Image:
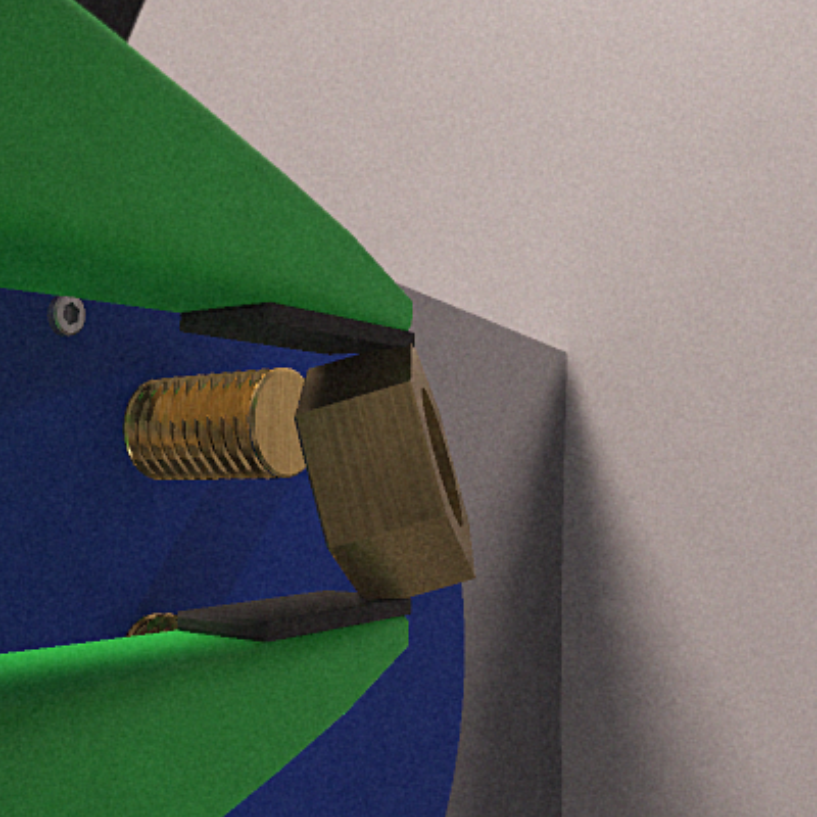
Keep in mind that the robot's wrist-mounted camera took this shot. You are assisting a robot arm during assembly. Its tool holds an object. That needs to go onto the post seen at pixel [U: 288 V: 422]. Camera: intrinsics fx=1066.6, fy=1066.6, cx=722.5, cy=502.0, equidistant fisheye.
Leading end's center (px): [334, 488]
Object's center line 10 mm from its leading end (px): [440, 457]
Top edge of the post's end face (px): [287, 367]
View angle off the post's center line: 50°
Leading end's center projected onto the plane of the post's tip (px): [219, 489]
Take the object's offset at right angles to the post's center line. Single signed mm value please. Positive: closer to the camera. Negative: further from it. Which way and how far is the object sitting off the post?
11.0
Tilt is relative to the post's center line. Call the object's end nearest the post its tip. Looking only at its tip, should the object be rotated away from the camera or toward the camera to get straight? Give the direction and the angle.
Away from the camera, 26°
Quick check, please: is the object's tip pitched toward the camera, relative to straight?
Yes
